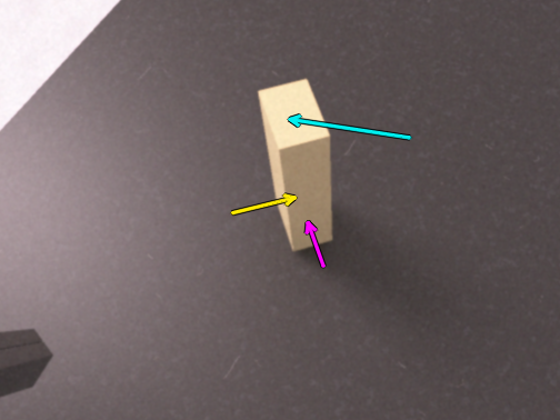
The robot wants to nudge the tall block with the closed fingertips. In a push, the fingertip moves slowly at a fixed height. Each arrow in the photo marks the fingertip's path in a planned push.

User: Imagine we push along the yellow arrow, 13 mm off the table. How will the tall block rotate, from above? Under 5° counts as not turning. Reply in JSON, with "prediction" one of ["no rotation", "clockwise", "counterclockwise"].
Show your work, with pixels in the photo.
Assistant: The push goes from [232, 212] to [294, 197].
In the photo, it goes mostly right.
The center of mass is at [299, 173]. Projected to the push's height, it's at [302, 210].
The push's line passes above the center of mass.
Pushing right, above the center of mass, turns it clockwise.
Answer: {"prediction": "clockwise"}
